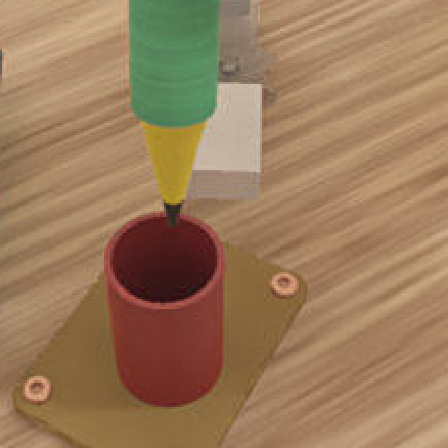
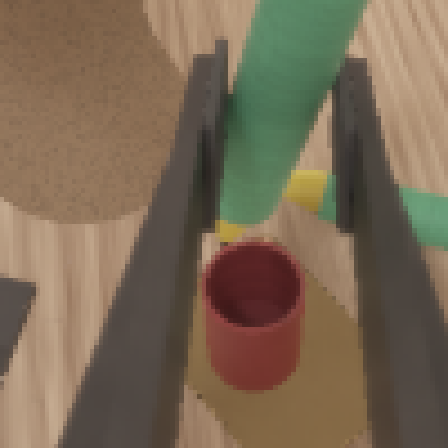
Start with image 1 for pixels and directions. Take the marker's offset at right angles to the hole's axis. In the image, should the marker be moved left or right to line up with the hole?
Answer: Left
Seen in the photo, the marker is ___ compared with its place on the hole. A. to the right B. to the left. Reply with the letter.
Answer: A
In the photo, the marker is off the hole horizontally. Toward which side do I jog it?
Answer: The left side
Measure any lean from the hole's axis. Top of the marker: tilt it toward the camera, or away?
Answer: Toward
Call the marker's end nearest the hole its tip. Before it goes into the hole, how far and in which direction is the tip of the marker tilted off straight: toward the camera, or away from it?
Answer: 11.5° toward the camera
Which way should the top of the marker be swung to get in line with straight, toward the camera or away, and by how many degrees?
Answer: Toward the camera, 11.5°
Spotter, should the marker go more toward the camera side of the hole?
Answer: No
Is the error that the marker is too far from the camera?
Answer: No
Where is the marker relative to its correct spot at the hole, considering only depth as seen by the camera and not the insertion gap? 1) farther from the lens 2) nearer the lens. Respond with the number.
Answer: 2
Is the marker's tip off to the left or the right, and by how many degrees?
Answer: The left, 2.1°
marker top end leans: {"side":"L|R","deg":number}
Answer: {"side":"R","deg":2.1}
